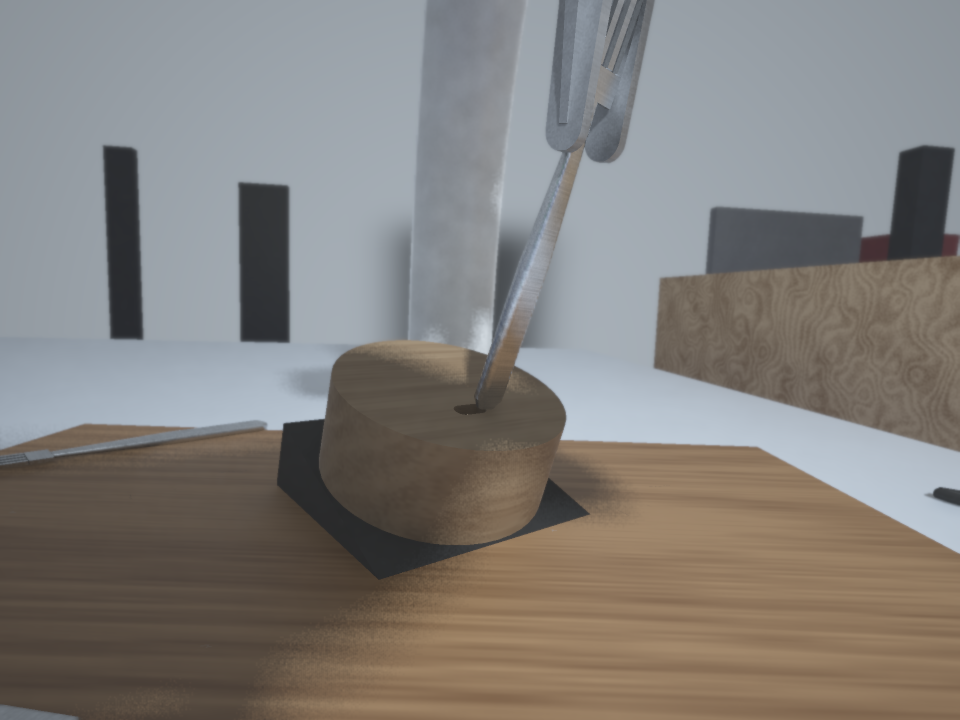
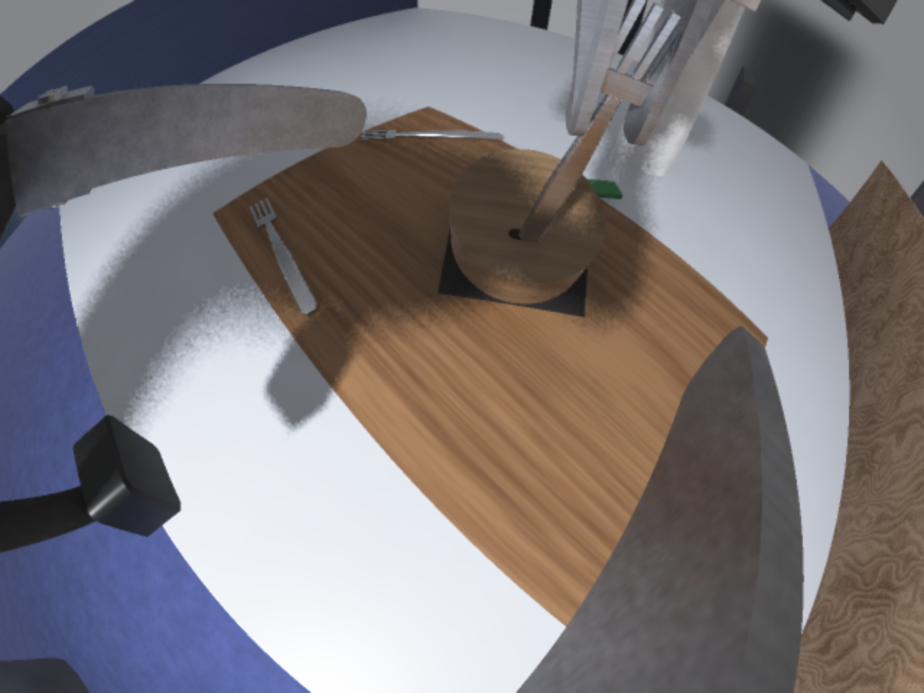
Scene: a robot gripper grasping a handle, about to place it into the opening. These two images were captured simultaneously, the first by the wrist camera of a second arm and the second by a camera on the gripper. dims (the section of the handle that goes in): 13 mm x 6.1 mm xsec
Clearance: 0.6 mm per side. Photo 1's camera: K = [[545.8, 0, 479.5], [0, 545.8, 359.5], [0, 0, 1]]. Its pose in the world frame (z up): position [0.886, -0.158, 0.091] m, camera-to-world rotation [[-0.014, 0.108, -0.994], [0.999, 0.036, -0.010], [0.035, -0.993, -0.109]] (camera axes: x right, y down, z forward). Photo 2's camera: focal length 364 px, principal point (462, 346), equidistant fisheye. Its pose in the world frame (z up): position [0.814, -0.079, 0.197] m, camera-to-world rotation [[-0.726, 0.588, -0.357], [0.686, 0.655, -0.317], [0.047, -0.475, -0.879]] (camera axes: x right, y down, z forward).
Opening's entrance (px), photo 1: (470, 409)
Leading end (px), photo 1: (484, 407)
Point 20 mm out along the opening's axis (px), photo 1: (481, 362)
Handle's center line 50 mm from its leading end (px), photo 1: (527, 285)
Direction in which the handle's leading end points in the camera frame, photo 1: [-0.30, 0.91, 0.29]
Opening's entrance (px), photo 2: (520, 234)
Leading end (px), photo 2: (527, 239)
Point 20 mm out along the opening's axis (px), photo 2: (526, 217)
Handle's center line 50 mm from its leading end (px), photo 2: (555, 193)
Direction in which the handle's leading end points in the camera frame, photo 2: [-0.10, 0.16, 0.98]
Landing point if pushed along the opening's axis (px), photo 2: (527, 240)
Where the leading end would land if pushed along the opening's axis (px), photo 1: (483, 412)

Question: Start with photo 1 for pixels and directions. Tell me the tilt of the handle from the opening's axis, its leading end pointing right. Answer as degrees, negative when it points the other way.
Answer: -4

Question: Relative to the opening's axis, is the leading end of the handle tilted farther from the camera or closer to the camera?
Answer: Closer

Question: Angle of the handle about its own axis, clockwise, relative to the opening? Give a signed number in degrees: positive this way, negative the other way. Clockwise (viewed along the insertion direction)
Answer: -2

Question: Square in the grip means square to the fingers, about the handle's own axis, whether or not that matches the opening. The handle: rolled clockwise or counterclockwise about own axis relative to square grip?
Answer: Clockwise
